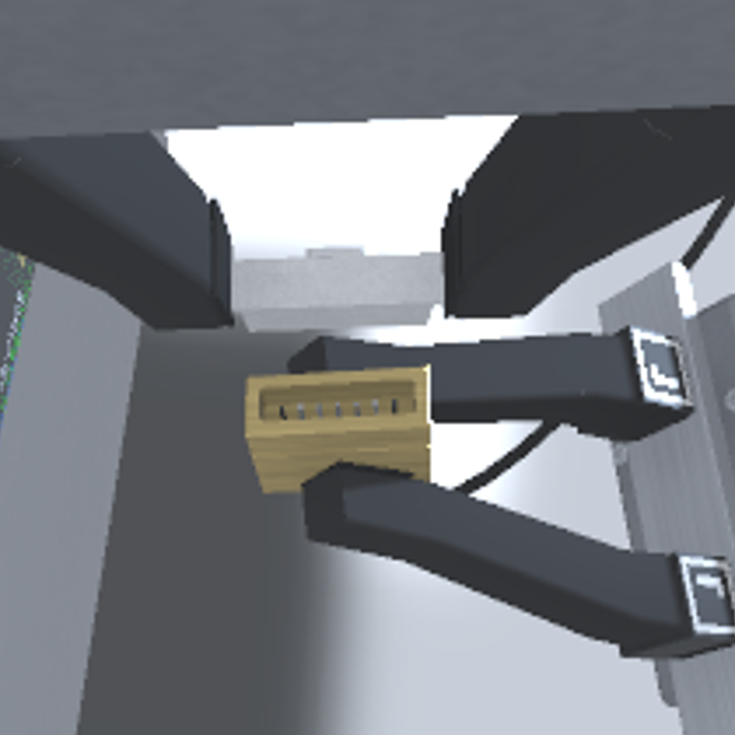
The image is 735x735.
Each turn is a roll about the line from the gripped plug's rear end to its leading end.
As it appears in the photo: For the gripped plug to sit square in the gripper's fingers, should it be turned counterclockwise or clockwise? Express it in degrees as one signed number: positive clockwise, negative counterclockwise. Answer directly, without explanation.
0
